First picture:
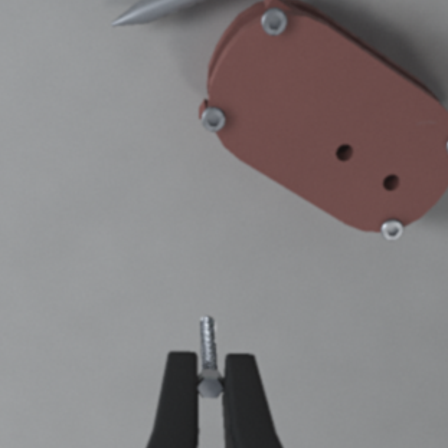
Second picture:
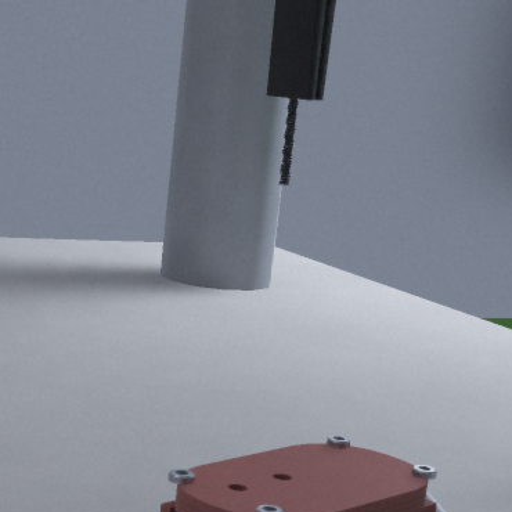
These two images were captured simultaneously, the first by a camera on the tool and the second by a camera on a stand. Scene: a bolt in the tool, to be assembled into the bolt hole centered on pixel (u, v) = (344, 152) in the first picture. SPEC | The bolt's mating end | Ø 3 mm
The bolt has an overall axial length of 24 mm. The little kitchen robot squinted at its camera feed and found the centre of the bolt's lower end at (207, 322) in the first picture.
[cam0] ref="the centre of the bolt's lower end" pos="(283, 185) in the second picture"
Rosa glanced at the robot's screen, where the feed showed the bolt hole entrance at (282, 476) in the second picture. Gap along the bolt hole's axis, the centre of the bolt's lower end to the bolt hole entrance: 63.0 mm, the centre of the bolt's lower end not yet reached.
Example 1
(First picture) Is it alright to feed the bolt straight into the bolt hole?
No. Move the bolt 0.0377 m right and 0.0034 m closer to the camera. Then guide it straight in.
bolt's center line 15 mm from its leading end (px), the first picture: (209, 361)
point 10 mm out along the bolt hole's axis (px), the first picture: (350, 166)
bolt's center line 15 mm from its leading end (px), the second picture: (290, 123)
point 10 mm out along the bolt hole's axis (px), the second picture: (287, 435)
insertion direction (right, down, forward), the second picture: [-0.10, 0.97, 0.21]
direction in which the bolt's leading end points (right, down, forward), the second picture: [-0.10, 0.97, 0.21]
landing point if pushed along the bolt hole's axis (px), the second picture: (255, 429)
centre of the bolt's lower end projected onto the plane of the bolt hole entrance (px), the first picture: (202, 202)
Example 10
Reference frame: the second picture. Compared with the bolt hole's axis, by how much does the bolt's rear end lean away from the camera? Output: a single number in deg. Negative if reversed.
0
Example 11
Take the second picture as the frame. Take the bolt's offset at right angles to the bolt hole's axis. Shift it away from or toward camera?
Toward
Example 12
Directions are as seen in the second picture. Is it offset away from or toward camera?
Away
